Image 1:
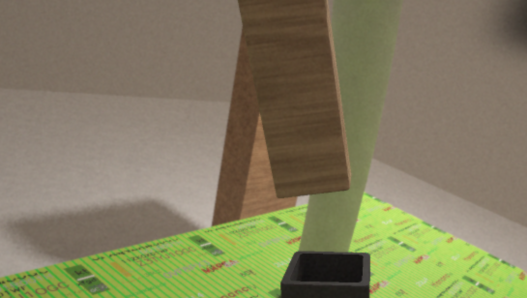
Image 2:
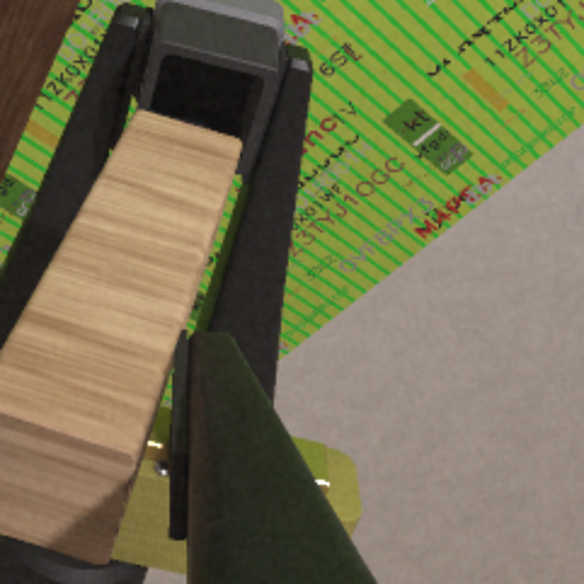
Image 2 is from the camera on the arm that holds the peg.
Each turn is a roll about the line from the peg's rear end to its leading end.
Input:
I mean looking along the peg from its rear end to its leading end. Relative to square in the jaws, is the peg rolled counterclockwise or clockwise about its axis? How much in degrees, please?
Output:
11° clockwise
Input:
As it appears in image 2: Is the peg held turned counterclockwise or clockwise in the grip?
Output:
clockwise
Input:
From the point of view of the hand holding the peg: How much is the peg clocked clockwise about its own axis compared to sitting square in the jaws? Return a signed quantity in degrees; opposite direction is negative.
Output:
11
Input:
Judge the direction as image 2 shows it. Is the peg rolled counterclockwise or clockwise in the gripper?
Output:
clockwise
